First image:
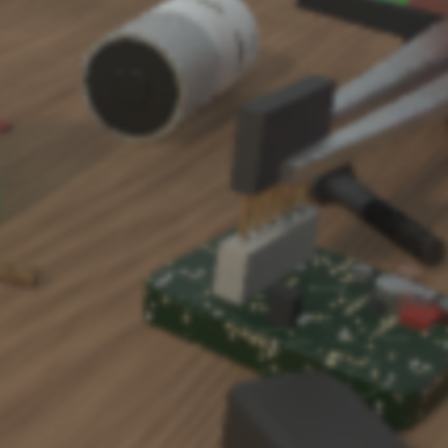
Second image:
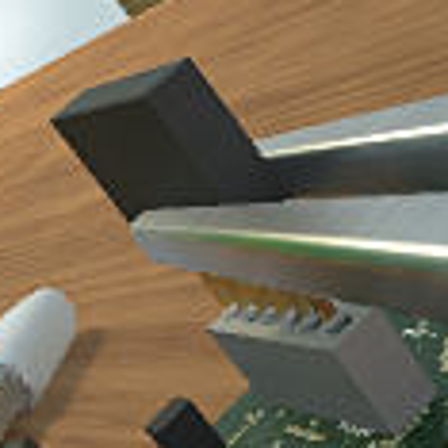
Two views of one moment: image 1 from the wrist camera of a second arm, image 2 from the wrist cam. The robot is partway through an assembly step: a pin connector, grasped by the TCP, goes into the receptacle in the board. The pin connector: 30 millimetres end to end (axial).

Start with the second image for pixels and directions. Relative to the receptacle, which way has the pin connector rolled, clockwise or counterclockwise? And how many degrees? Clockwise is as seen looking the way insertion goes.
0.0 degrees
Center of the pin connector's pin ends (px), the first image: [273, 220]
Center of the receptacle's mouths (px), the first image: [271, 226]
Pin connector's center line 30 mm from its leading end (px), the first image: [289, 93]
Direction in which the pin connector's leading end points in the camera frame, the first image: [-0.06, 0.95, 0.32]
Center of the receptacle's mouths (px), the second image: [284, 318]
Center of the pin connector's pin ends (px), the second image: [275, 308]
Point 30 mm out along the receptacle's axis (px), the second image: [120, 106]
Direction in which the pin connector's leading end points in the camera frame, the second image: [0.63, 0.77, 0.12]
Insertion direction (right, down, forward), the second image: [0.64, 0.76, 0.12]
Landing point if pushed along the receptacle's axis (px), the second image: [283, 319]
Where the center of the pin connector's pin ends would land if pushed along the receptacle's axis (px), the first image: [272, 226]
